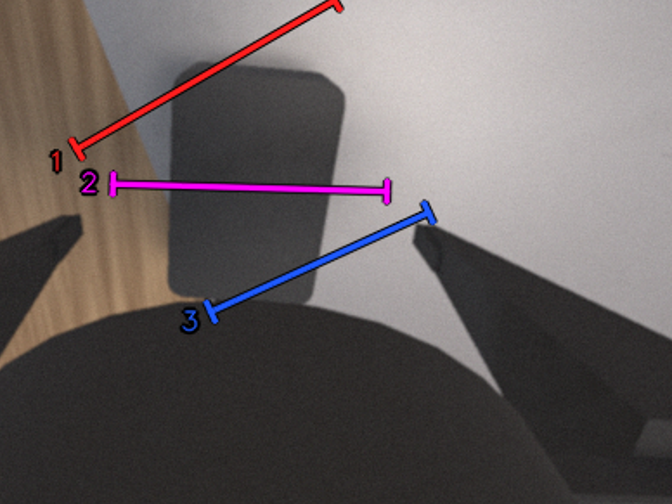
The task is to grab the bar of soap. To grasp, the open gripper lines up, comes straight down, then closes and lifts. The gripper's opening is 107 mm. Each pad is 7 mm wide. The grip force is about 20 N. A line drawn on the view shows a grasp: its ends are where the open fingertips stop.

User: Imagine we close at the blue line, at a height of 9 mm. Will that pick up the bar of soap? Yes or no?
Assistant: No
